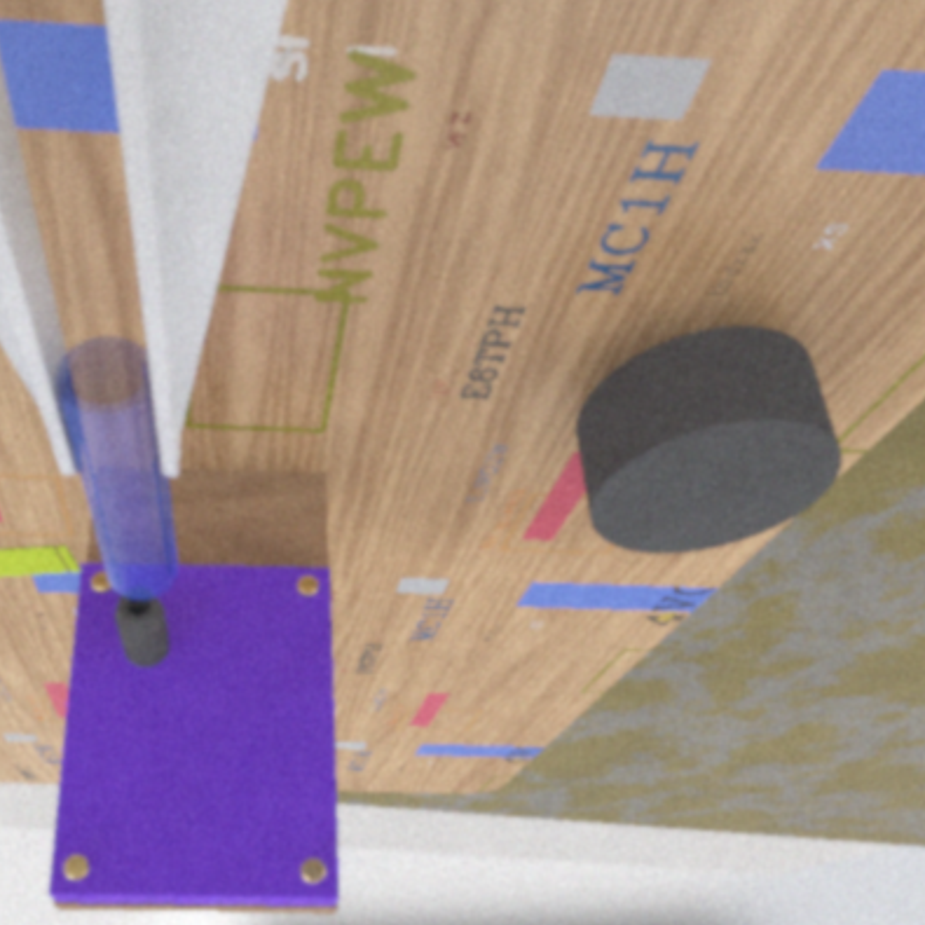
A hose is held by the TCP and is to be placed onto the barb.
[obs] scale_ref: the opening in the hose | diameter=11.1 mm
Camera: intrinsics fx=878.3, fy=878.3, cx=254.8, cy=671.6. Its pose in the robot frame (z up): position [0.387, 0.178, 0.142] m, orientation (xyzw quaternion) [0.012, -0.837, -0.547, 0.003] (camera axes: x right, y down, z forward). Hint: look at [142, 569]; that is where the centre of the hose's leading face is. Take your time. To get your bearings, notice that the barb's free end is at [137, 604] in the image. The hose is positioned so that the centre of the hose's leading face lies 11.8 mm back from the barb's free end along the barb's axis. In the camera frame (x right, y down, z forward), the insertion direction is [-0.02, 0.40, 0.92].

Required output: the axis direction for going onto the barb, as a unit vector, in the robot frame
[0.00, 1.00, 0.00]

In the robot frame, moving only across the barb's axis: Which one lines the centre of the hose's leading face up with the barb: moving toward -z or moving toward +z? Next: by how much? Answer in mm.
1.6 mm +z

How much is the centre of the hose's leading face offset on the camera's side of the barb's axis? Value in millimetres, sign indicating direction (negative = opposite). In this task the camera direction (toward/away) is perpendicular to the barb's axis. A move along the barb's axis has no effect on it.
-1.1

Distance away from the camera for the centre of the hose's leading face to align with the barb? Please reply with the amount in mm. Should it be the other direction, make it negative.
-1.1

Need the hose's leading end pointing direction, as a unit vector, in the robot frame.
[0.00, 1.00, 0.00]
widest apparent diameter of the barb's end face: 40 px
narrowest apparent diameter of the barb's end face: 35 px
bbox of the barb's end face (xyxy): [117, 587, 157, 622]
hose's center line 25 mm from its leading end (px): [128, 494]
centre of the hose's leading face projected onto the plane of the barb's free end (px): [148, 597]
